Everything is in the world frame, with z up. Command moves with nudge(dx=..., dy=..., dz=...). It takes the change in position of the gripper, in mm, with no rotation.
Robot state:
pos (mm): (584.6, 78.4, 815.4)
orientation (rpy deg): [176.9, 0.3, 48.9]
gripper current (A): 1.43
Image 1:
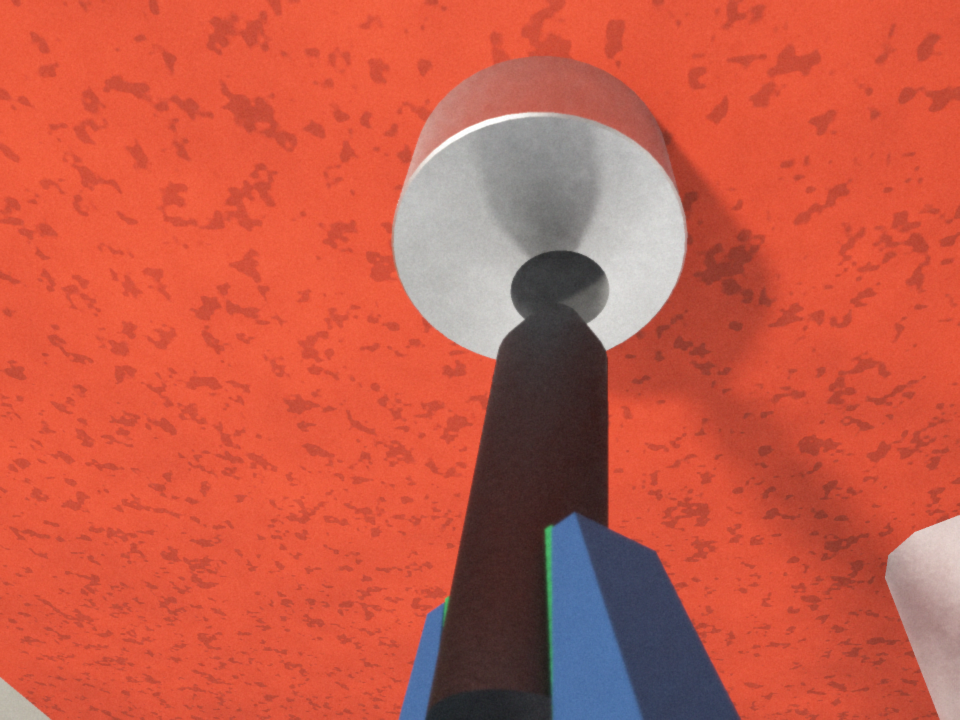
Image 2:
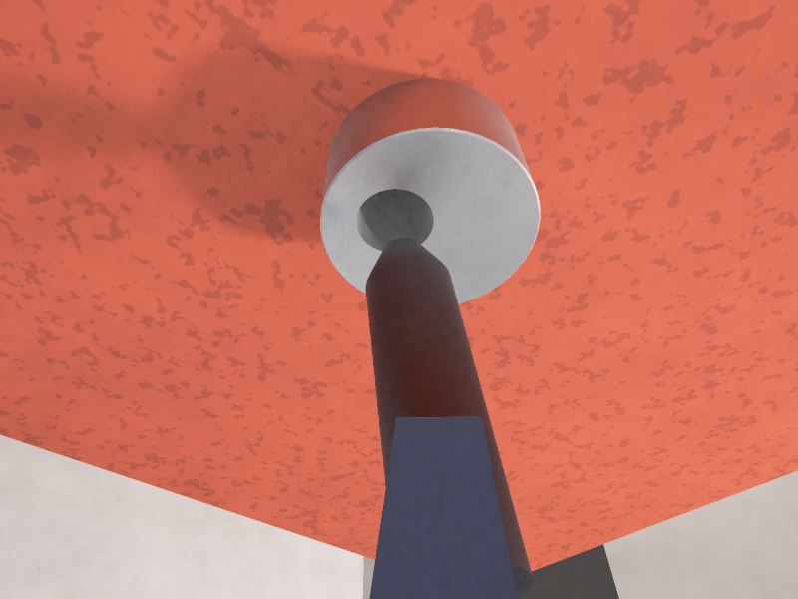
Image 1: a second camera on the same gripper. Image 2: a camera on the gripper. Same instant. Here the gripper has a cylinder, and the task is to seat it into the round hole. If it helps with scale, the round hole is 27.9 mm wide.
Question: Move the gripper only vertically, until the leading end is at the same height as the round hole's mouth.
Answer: nudge(dx=0.0, dy=0.0, dz=-17.6)

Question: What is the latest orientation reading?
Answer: [176.9, 0.3, 48.9]

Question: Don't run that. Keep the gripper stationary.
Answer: nudge(dx=0.0, dy=0.0, dz=0.0)
